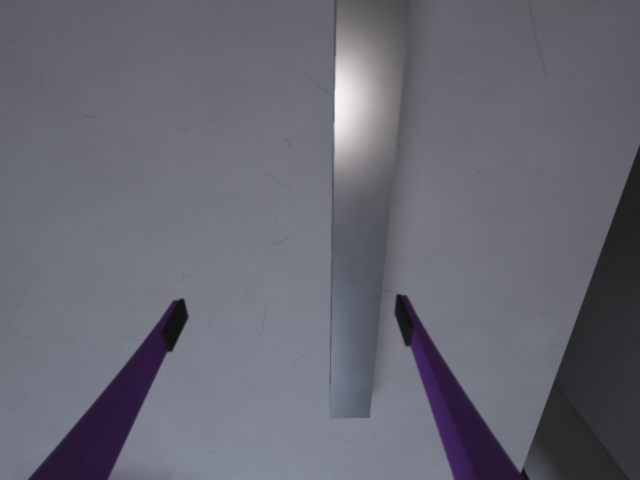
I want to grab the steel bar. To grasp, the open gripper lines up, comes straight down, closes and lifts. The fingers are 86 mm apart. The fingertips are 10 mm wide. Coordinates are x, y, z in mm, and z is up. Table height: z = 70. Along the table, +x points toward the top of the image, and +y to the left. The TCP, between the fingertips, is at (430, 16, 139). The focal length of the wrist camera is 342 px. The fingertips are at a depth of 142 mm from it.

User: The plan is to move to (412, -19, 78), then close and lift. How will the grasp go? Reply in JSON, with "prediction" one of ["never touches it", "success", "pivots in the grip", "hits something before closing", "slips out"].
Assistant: {"prediction": "success"}
